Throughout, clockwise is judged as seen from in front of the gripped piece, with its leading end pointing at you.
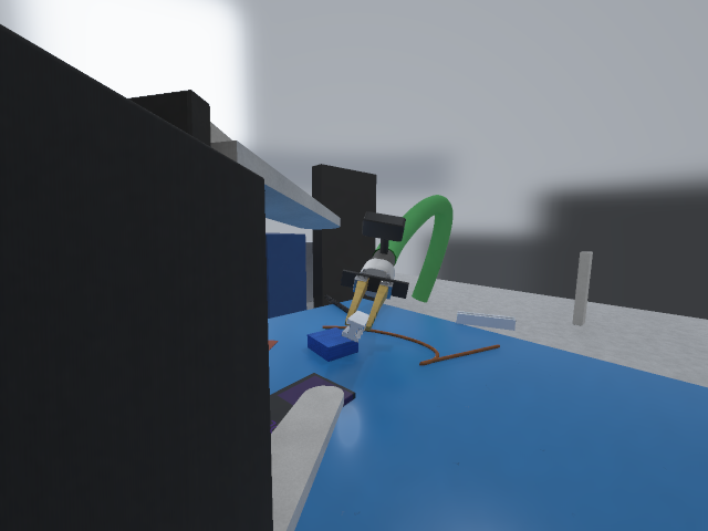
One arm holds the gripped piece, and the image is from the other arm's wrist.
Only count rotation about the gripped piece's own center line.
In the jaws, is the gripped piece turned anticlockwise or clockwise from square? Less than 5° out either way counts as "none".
Clockwise
